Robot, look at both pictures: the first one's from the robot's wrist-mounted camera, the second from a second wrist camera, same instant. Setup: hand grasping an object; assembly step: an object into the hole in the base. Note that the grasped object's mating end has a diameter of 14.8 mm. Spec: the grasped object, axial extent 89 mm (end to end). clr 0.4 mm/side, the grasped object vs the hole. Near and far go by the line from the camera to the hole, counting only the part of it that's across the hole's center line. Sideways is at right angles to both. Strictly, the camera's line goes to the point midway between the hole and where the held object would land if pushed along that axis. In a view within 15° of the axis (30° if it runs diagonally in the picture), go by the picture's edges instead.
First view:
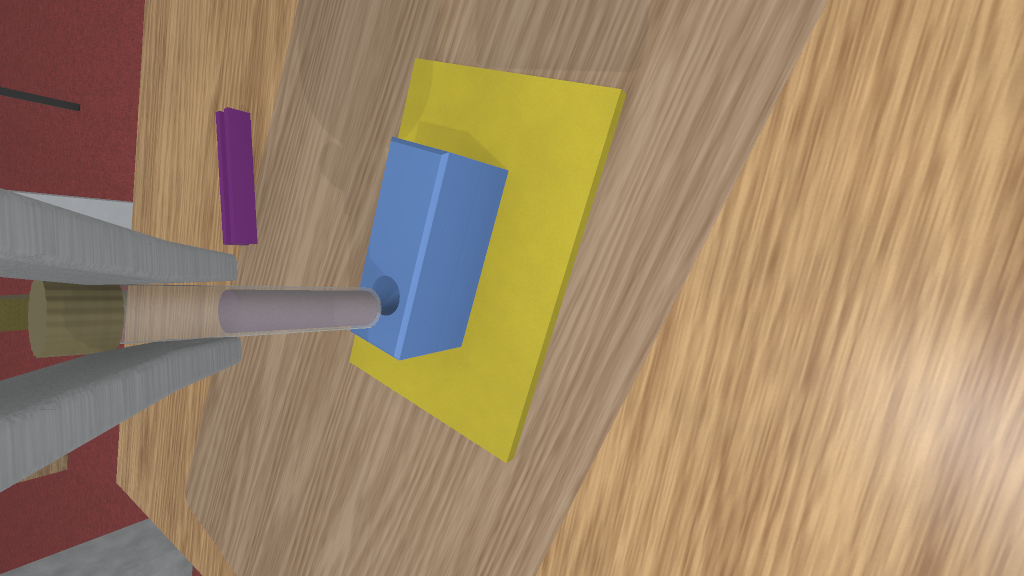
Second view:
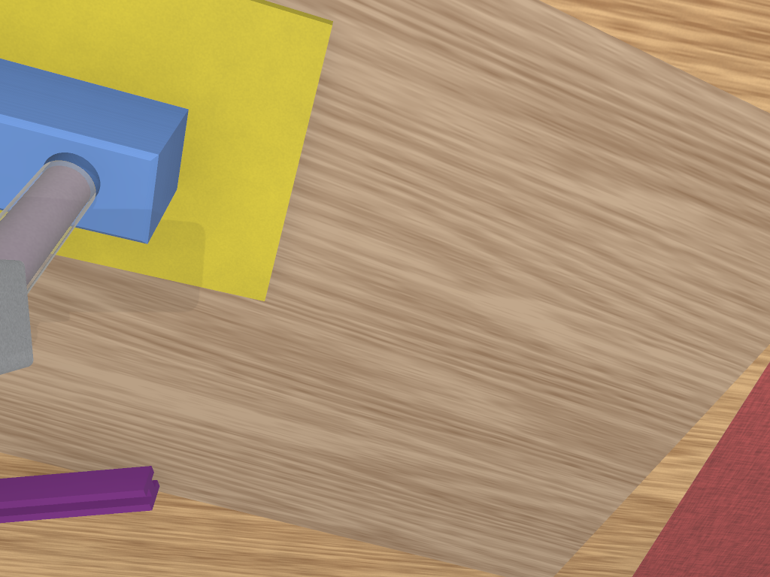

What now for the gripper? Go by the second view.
Tilt the object's rear end 5° towards the camera, pivoting on its tip. Move the object 4.9 mm away from the camera. Then push it straight in.
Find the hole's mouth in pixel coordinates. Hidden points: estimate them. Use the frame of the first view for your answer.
[385, 295]
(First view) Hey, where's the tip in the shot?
[369, 307]
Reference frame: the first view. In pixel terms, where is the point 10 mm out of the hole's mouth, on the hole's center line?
[365, 297]
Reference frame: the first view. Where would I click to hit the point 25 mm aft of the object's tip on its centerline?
[306, 309]
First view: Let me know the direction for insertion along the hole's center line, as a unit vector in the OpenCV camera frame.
[0.53, -0.04, 0.85]
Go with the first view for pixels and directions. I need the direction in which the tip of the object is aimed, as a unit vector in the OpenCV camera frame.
[0.59, 0.01, 0.80]
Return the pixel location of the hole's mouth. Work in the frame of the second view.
[71, 178]
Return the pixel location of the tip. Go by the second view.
[68, 183]
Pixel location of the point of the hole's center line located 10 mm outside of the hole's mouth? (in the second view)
[58, 194]
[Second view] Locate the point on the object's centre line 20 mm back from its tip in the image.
[36, 223]
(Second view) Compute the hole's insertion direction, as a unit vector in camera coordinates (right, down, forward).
[-0.03, -0.55, 0.84]
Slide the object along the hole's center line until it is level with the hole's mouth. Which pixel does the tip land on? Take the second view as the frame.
[82, 168]
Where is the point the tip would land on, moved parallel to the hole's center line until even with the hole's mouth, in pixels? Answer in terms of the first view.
[390, 305]
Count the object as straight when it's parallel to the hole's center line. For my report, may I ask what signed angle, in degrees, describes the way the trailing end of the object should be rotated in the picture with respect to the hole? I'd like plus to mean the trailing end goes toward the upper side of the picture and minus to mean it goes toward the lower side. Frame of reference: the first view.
-3°
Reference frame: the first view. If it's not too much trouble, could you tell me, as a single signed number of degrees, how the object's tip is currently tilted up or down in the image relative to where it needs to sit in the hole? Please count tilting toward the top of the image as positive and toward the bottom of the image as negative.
-3°
